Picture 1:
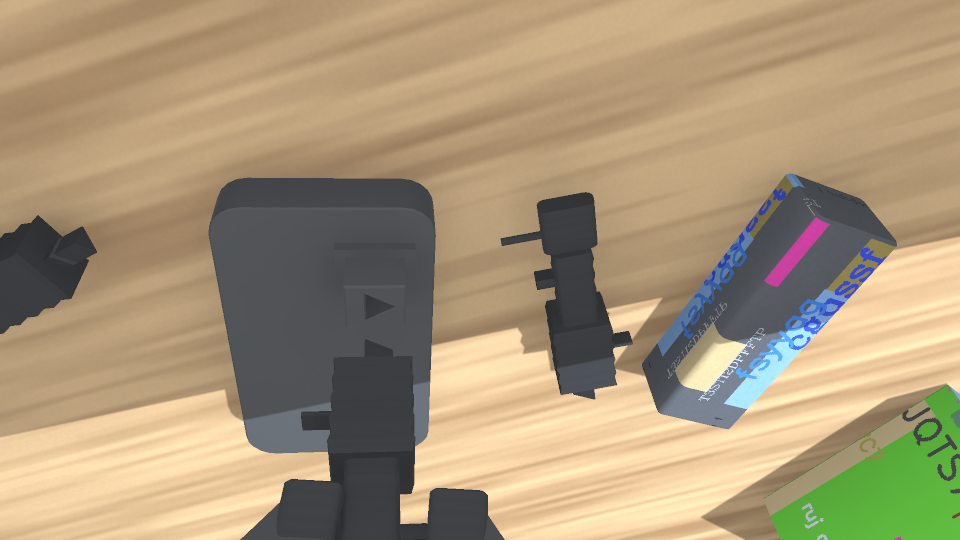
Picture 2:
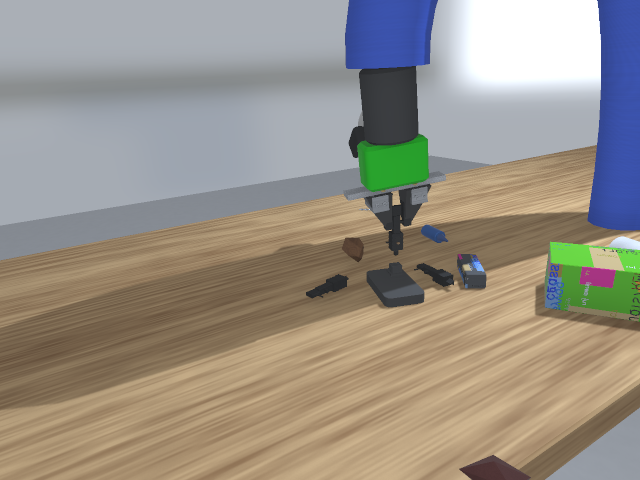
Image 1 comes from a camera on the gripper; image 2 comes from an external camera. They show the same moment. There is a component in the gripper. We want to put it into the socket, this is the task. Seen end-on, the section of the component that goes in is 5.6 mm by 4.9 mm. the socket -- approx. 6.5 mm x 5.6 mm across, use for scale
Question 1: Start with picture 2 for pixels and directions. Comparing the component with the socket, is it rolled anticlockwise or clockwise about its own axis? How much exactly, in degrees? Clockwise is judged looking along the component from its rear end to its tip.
0 degrees
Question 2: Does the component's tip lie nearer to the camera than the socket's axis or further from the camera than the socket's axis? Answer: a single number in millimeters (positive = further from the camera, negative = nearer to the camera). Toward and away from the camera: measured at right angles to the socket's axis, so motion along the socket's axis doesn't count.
0.0
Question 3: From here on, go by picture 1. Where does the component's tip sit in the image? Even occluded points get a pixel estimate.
[374, 349]
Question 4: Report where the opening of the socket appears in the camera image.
[375, 307]
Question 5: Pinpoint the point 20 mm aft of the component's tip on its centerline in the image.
[372, 439]
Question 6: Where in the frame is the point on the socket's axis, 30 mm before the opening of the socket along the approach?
[373, 434]
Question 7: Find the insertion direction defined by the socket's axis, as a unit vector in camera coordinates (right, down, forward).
[-0.09, -0.63, 0.77]
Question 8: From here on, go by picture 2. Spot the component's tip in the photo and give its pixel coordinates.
[395, 254]
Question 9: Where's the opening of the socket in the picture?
[395, 264]
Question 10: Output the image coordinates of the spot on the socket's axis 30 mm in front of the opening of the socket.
[395, 238]
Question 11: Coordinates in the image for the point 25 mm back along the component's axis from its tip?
[395, 233]
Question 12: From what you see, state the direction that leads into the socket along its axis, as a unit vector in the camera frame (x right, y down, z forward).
[0.05, 0.94, 0.33]
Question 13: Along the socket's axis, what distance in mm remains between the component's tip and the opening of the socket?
11.1 mm
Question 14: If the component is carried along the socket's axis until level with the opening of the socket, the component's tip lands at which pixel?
[395, 264]
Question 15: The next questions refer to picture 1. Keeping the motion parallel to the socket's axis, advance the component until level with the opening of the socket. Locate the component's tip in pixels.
[375, 307]
